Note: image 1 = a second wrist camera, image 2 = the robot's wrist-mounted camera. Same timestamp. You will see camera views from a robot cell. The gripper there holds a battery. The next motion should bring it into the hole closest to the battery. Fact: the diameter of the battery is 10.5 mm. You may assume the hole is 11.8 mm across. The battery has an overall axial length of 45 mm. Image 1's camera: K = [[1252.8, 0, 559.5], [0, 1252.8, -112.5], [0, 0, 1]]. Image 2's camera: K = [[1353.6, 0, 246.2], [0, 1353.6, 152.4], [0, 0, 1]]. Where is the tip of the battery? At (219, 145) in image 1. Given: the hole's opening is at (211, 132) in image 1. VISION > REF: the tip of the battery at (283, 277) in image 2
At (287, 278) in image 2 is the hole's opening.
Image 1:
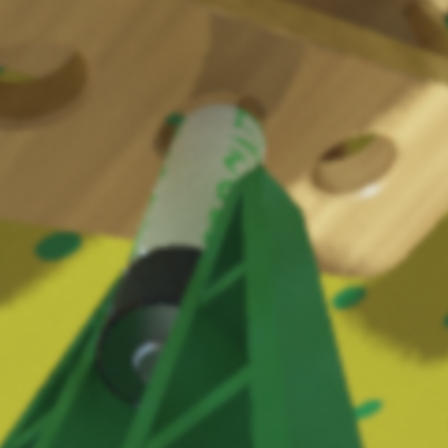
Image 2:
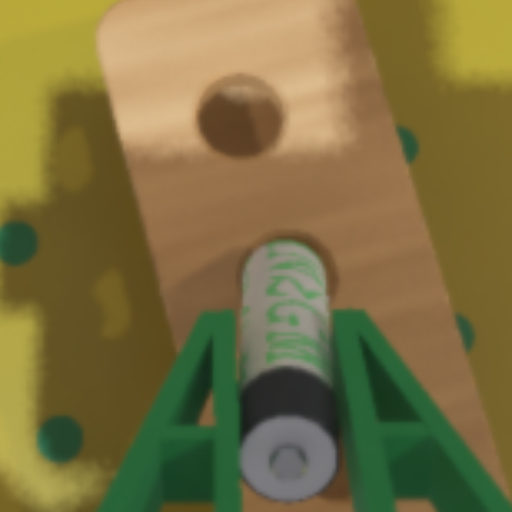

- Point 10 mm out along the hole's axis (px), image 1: (231, 195)
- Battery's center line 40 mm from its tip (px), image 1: (166, 330)
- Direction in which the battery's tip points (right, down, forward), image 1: [-0.15, -0.20, 0.97]
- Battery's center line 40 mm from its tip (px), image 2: (287, 438)
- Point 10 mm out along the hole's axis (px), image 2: (291, 267)
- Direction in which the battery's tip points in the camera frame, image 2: [0.02, -0.32, 0.95]
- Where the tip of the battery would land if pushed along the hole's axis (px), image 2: (283, 279)
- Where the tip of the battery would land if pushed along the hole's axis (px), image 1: (214, 128)
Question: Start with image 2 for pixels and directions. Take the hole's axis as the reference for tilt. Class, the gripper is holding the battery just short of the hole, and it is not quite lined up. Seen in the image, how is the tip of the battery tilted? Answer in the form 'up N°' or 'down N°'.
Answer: up 31.9°
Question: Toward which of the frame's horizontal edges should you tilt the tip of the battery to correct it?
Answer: Toward the bottom edge
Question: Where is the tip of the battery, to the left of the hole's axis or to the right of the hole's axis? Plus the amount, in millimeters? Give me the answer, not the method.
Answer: Left, 1 mm
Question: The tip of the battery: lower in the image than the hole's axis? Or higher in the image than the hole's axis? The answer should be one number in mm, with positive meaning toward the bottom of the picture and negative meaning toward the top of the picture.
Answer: 0
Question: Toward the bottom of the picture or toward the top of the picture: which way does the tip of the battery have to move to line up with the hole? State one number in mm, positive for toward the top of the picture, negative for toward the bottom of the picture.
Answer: 0
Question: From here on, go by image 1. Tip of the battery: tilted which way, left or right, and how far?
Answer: 12.8° to the right
